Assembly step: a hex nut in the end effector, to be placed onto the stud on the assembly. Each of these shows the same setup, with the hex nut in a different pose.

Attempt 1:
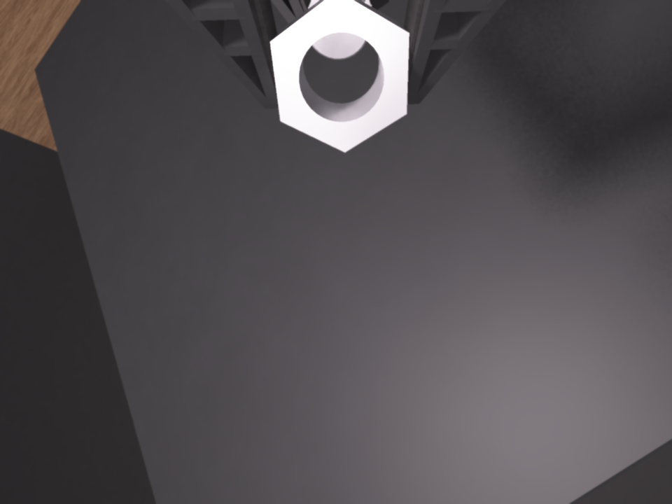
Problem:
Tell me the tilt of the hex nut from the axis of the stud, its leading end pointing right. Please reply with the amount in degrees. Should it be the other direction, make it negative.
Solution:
-2

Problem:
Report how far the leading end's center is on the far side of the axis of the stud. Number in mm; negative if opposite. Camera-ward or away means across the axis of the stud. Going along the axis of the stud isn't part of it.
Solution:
4.0

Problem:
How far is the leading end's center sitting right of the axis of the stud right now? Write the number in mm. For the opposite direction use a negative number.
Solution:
3.3
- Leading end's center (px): [341, 64]
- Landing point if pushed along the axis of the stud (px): [345, 43]

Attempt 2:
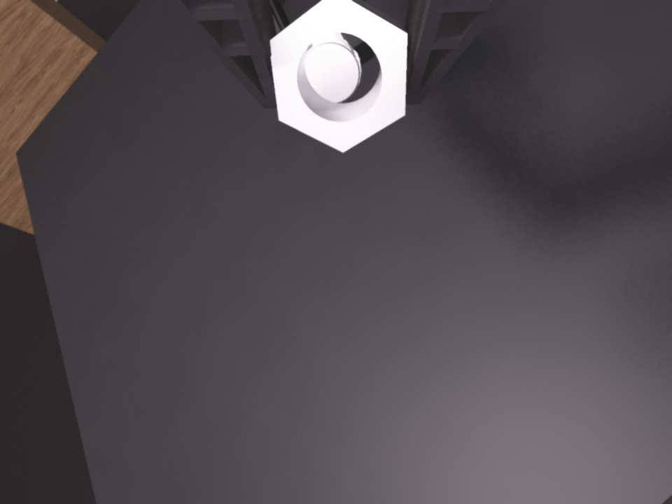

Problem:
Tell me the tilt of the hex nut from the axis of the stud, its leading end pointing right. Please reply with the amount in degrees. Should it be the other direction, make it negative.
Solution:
2

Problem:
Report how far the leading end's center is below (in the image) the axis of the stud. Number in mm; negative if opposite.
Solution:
-7.0

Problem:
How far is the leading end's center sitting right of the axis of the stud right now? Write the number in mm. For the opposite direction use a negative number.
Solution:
4.0
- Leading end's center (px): [342, 64]
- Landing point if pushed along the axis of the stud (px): [343, 51]

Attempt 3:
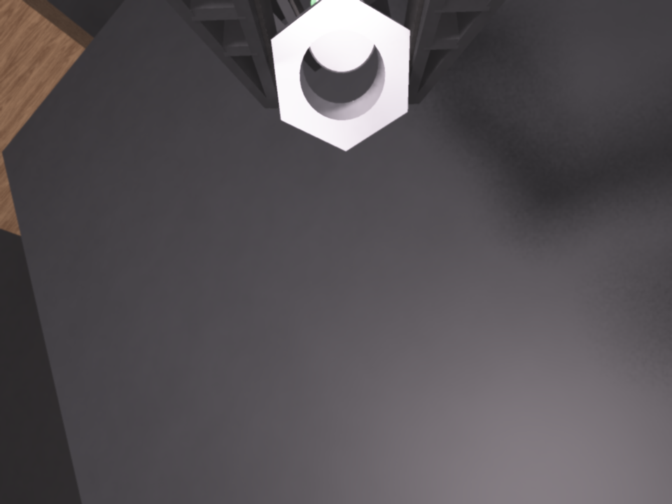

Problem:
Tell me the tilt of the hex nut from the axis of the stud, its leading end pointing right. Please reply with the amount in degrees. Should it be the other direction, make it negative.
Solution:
-1

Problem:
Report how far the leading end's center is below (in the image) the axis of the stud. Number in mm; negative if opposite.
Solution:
6.7

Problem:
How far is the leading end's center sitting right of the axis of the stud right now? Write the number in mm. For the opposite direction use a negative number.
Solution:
-0.3
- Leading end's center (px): [340, 64]
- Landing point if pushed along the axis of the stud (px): [340, 62]

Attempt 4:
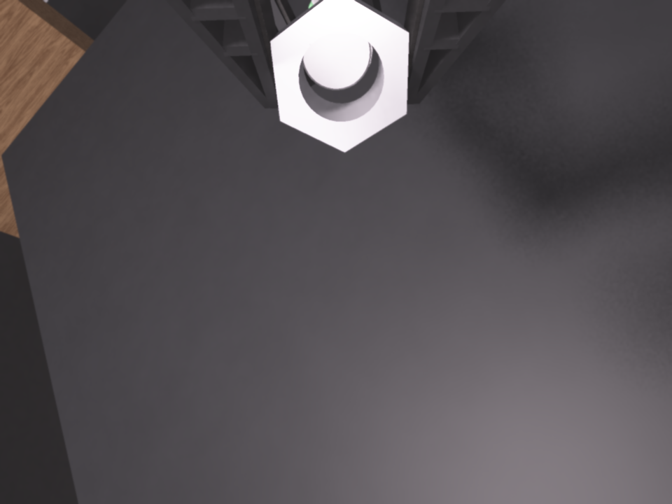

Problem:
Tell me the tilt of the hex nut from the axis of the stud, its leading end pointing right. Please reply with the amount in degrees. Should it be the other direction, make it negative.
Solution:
0

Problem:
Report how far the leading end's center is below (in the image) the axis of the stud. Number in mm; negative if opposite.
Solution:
2.7

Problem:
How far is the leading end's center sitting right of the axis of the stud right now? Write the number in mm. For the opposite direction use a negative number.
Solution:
1.4
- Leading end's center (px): [341, 64]
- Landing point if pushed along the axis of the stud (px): [341, 64]
